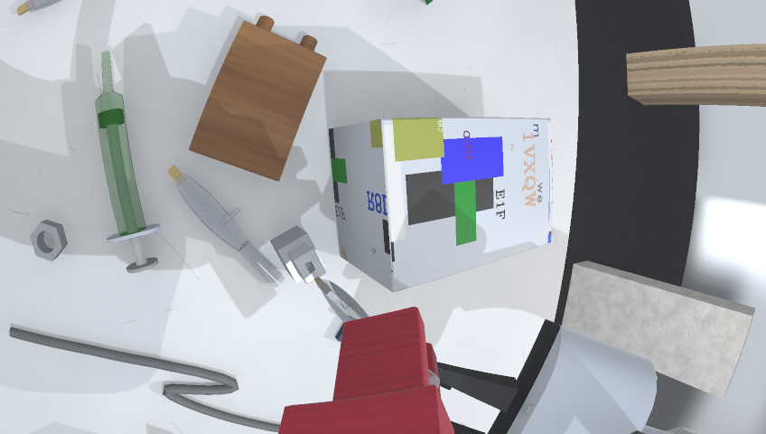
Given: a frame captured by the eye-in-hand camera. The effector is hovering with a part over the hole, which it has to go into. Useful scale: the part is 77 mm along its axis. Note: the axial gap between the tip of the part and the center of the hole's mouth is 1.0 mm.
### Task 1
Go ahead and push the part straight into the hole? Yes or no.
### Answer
No. Swing the part's back end 4° left and 5° toward the top of the picture, pivoting on its tip. Move the part 2 mm left and 6 mm toward the top of the picture. Then slide it straight in.

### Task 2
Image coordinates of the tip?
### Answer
(317, 280)

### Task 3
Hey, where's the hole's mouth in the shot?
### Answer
(310, 267)

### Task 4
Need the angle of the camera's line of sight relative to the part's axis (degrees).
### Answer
32

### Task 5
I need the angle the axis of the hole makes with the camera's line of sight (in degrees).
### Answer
23

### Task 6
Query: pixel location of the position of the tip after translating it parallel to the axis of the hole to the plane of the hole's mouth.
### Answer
(316, 279)

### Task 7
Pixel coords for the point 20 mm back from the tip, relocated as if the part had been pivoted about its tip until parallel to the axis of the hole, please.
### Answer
(333, 296)
